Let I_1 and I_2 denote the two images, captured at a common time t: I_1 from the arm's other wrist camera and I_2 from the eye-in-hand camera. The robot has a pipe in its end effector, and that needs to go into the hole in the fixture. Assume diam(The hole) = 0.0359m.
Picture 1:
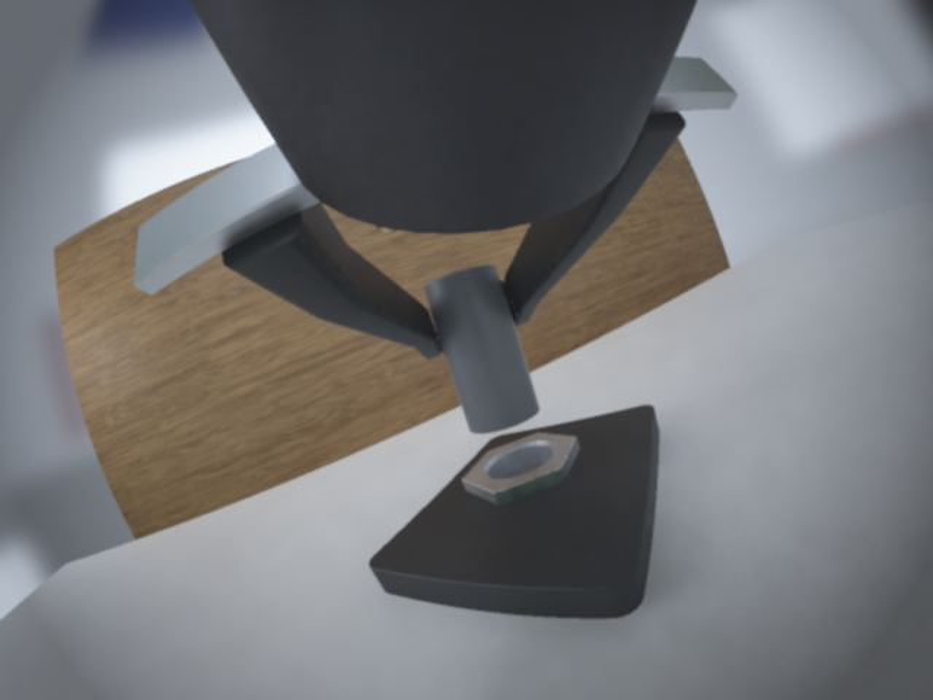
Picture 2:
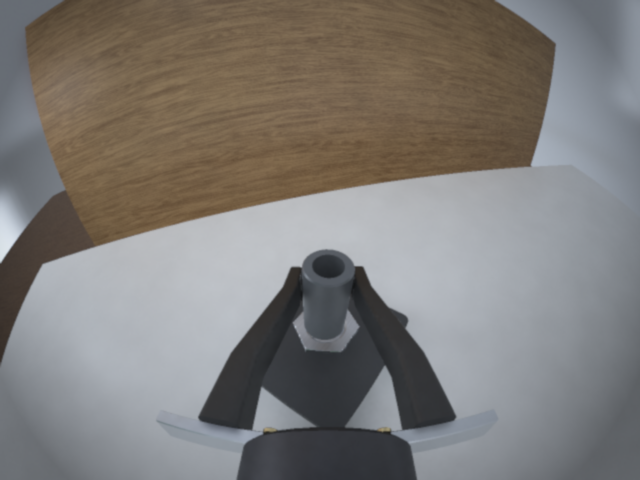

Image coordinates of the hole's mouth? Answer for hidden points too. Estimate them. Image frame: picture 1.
(519, 458)

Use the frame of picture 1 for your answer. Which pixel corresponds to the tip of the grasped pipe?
(504, 418)

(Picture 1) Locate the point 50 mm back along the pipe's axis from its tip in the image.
(471, 314)

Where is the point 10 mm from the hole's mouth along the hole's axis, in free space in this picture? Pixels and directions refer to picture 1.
(513, 441)

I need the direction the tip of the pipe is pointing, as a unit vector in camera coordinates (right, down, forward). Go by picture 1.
[0.31, 0.95, 0.06]

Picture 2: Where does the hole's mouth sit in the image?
(325, 324)

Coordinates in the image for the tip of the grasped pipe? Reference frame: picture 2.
(324, 322)

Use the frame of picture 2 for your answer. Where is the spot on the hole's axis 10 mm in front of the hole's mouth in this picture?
(325, 319)

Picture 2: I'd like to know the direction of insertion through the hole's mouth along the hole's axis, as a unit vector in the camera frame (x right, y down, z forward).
[0.02, 0.77, 0.64]

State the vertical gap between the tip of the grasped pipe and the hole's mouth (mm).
27.4 mm

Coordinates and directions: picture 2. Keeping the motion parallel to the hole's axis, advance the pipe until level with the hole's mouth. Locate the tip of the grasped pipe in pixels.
(324, 337)

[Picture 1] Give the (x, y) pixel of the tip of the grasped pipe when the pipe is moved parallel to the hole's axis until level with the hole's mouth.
(522, 469)

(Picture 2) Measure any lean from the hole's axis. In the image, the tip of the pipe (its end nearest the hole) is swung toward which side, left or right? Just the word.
left

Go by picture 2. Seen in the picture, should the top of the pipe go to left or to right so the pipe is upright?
left

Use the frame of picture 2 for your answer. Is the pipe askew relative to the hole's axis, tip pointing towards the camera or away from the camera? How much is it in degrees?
Towards, 0.4°

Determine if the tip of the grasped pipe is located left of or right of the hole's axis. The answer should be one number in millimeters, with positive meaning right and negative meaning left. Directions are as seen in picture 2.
-1.4

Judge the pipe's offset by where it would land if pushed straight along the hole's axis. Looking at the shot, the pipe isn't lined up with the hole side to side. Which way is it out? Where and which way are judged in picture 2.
Left

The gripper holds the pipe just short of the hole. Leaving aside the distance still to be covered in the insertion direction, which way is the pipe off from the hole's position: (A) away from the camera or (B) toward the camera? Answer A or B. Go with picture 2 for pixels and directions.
B

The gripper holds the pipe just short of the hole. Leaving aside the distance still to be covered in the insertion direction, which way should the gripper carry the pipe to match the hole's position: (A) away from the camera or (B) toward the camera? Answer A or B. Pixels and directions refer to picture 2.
A
